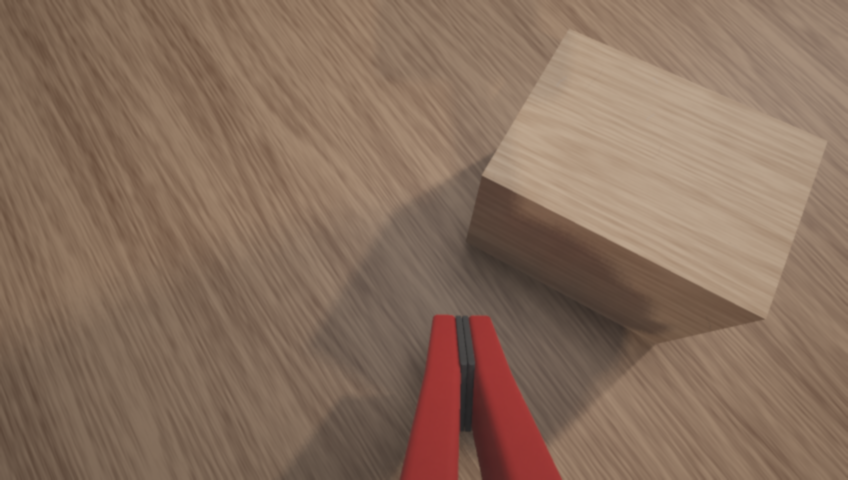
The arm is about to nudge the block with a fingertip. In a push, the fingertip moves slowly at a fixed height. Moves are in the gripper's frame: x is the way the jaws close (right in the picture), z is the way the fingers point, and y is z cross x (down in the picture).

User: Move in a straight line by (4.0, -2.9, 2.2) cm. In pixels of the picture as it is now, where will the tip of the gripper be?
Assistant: (578, 237)

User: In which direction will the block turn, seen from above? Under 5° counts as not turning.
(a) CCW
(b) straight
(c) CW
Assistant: b
